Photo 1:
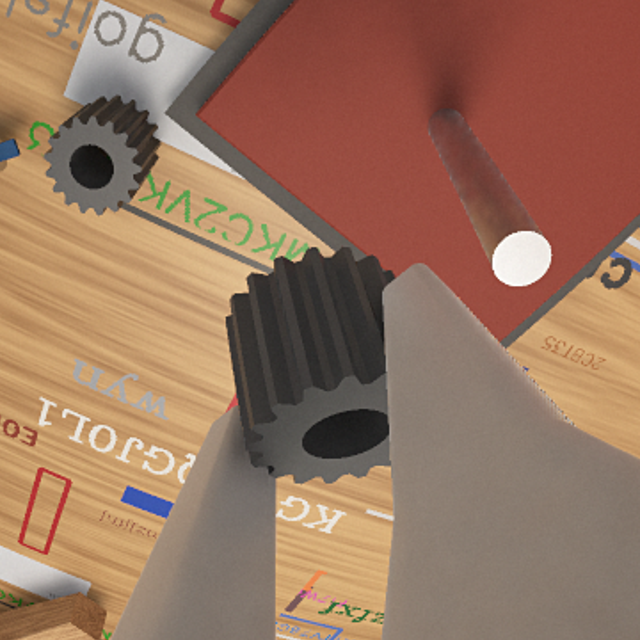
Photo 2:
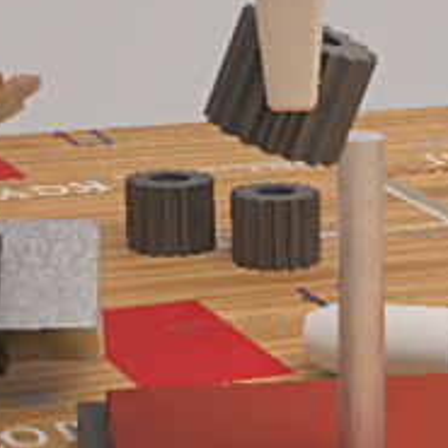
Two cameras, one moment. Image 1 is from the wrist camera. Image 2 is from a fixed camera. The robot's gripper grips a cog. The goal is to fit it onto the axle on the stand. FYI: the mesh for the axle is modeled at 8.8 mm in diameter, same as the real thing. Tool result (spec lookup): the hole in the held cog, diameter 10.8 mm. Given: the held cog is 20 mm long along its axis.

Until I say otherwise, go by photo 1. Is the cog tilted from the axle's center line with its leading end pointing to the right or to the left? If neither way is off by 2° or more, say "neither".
Left

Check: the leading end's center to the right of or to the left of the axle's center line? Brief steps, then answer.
Leading end at x=313, y=311, axle at x=522, y=259
Gap along the axis ≈ 5.0 mm
Pushed straight on, it lands at x=314, y=293
Its miss has a component of 211.5 px to the left
Scale that way ≈ 7.14 px/mm
Offset = 211.5 / 7.14 = 29.6 mm
So: Left

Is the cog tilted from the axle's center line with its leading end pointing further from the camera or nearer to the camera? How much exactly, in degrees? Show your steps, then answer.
Leading end at x=313, y=311
10 mm back along its center line: x=329, y=370
If it were straight, that would be at x=312, y=354
The difference has a component of 22.4 px further from the camera
At about 6.69 px/mm, that's 22.4 / 6.69 = 3.3 mm
Its tail end leans asin(3.3 / 10) = 19° that way, so its leading end points nearer to the camera
So: 19° nearer
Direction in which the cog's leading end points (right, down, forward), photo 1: [-0.24, -0.64, 0.73]
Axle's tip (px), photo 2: x=360, y=136
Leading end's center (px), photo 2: x=271, y=137
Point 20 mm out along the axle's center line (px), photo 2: x=359, y=28
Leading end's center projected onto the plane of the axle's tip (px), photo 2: x=271, y=166

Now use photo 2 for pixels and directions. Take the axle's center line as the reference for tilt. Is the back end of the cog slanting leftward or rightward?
It slants rightward.

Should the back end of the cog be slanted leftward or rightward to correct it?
It should be slanted leftward.

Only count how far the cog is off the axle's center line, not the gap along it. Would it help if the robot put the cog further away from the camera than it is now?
Yes

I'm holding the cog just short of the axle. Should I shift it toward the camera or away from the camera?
I should shift it away from the camera.
